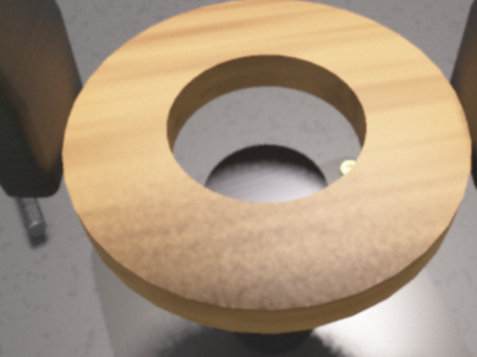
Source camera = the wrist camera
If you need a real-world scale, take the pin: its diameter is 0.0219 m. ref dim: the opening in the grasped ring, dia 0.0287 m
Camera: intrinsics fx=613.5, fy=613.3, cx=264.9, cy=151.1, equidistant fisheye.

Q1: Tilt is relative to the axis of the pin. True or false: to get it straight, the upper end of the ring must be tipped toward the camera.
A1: True
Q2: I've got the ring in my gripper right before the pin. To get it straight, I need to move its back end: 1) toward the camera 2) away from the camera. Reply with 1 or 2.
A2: 1
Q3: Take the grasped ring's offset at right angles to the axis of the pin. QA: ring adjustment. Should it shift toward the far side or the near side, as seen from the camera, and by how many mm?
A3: Far side, 1 mm
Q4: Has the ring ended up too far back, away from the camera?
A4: No
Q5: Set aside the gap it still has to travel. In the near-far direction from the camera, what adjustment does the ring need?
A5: Move it farther from the camera.
